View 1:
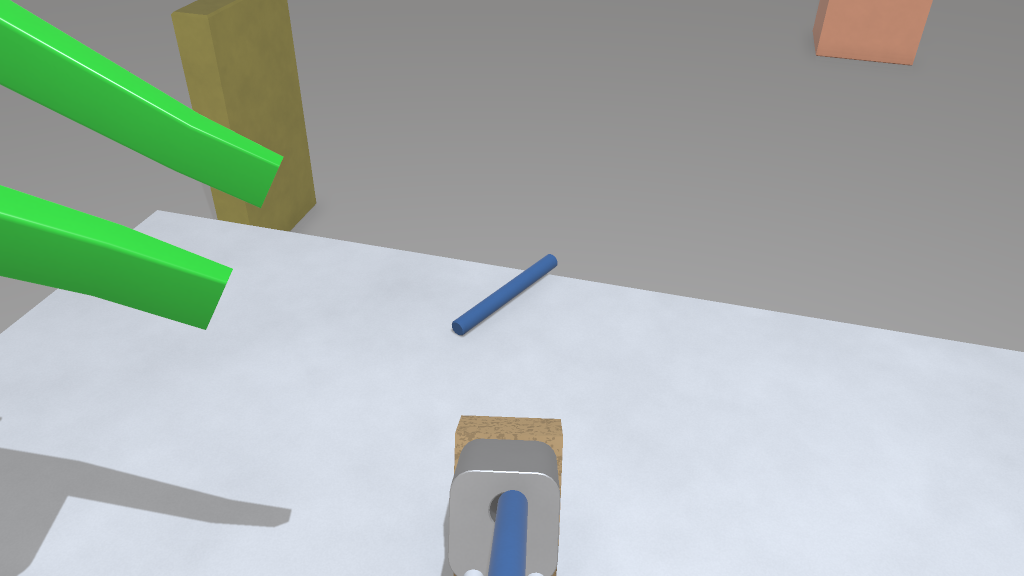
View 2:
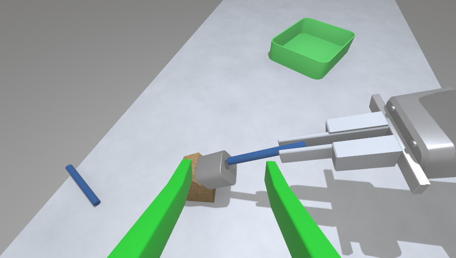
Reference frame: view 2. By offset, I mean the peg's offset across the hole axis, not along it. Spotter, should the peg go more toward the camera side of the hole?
No
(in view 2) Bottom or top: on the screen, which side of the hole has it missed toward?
top
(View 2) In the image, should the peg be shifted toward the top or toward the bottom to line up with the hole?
Toward the bottom
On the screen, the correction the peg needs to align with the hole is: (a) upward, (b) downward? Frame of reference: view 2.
(b) downward
